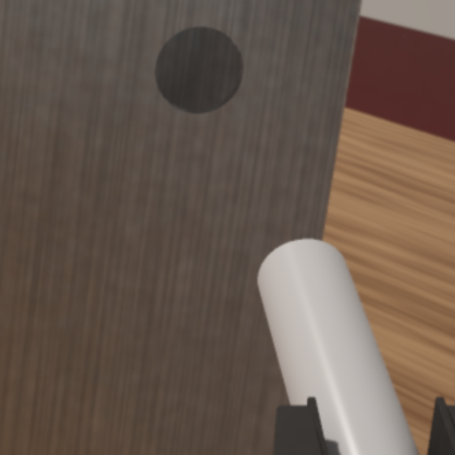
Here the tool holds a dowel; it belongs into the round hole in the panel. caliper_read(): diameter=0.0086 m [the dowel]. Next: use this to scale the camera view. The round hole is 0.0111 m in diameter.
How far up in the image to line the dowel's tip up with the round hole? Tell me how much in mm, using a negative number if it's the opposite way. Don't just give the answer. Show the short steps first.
Tip at [300, 270], round hole at [199, 70]
Gap along the axis ≈ 39.3 mm
Pushed straight in, it lands at [224, 152]
Its miss has a component of 83.0 px down in the image
Scale that way ≈ 7.72 px/mm
Offset = 83.0 / 7.72 = 10.8 mm
=> 10.8
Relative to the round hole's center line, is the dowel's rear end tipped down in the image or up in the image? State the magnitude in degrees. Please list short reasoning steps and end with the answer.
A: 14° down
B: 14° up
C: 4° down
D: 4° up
Tip at [300, 270]
20 mm back along its center line: [347, 414]
If it were straight, that would be at [361, 364]
The difference has a component of 53.2 px down in the image
At about 11.26 px/mm, that's 53.2 / 11.26 = 4.7 mm
Its rear end leans asin(4.7 / 20) = 14° that way, so its tip points up in the image
=> A
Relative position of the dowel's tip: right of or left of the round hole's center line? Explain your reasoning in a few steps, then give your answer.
Tip at [300, 270], round hole at [199, 70]
Gap along the axis ≈ 39.3 mm
Pushed straight in, it lands at [224, 152]
Its miss has a component of 26.8 px right
Scale that way ≈ 7.89 px/mm
Offset = 26.8 / 7.89 = 3.4 mm
=> Right
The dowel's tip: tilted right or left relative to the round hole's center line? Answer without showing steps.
Right
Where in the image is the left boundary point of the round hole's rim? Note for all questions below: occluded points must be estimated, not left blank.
[155, 71]
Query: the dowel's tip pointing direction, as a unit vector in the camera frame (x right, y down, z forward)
[-0.06, -0.46, 0.89]
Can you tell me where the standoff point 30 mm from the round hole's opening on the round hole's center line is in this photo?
[248, 137]
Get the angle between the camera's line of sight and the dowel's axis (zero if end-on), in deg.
38°
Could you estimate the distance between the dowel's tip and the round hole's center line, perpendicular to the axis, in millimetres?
11.3 mm
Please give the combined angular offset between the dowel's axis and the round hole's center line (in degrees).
14°
